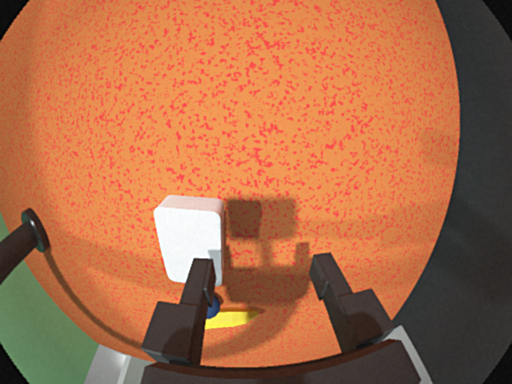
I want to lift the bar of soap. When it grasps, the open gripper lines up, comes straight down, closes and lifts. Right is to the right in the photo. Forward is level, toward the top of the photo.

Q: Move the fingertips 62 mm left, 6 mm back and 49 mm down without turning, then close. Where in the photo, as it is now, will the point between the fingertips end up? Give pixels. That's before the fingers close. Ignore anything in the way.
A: (192, 234)

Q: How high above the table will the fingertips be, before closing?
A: 10 mm

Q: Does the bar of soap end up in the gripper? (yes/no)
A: yes

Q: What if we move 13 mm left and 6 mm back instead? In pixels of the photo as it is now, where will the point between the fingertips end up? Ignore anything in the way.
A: (244, 274)

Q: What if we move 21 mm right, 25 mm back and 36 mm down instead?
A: (282, 258)

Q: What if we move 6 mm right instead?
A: (272, 267)

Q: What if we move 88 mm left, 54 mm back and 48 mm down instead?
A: (177, 269)
